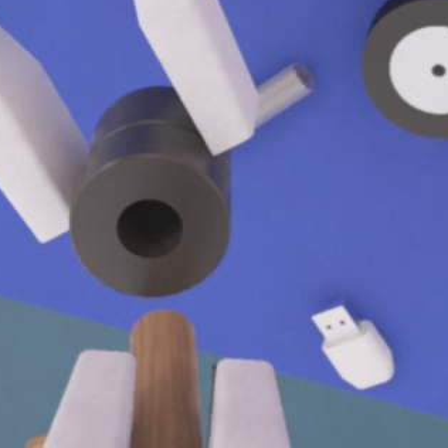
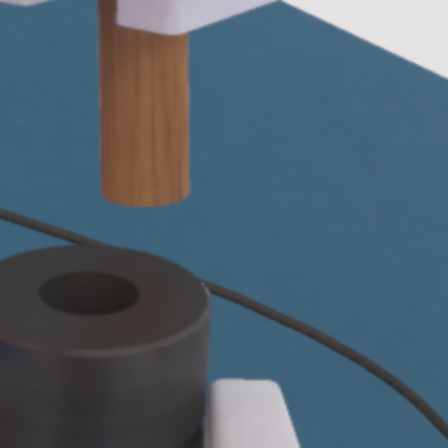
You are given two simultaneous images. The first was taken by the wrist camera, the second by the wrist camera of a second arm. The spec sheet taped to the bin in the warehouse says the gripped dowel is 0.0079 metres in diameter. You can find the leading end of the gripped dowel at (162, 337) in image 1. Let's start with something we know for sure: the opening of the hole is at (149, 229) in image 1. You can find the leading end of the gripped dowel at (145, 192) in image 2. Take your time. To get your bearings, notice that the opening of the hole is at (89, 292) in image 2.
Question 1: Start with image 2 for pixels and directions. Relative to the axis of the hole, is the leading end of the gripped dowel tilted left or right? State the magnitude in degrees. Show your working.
Leading end at (145, 192)
10 mm back along its center line: (143, 83)
If it were straight, that would be at (150, 84)
The difference has a component of 6.9 px left
At about 11.37 px/mm, that's 6.9 / 11.37 = 0.6 mm
Its rear end leans asin(0.6 / 10) = 3° that way, so its leading end points right
Answer: right, 3°

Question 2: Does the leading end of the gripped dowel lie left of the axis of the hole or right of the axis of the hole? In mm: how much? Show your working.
Leading end at (145, 192), hole at (89, 292)
Gap along the axis ≈ 4.2 mm
Pushed straight in, it lands at (143, 236)
Its miss has a component of 51.3 px right
Scale that way ≈ 11.72 px/mm
Offset = 51.3 / 11.72 = 4.4 mm
Answer: right, 4.4 mm

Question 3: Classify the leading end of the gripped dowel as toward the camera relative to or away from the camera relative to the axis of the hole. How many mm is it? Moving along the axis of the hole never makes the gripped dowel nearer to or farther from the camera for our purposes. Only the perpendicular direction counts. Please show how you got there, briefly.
Image 2: leading end at (145, 192), hole at (89, 292)
Image 1: leading end at (162, 337), hole at (149, 229)
Let g be the gap along the axis, d the offset away from image 2's camera, and s the offset to the right in image 2
s ≈ 4.4 mm
In image 2 it looks 8.9 mm out along the axis: 0.9 g + 0.43 d - 0.01 s = 8.9
In image 1 it looks 3.6 mm across the axis (right is positive): 0.6 d - 0.8 s = 3.6
Solving: g = 4.3 mm, d = 11.9 mm
Answer: away, 11.9 mm

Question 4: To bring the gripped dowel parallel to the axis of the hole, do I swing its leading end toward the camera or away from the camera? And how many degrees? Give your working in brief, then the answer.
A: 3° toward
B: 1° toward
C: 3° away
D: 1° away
If it were straight, the gripped dowel would be seen about 69° from end-on
It's seen about 72° from end-on
Its rear end leans 72 - 69 = 3° away from the camera, so its leading end points toward the camera
Answer: C
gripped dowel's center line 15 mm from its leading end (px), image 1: (164, 419)
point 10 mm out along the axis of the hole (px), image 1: (143, 272)
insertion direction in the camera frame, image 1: [-0.03, -0.30, 0.95]
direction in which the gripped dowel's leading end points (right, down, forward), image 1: [-0.10, -0.32, 0.94]
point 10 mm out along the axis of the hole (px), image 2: (94, 176)
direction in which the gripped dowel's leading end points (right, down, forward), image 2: [0.01, 0.99, 0.15]
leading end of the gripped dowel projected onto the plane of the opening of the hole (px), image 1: (165, 317)
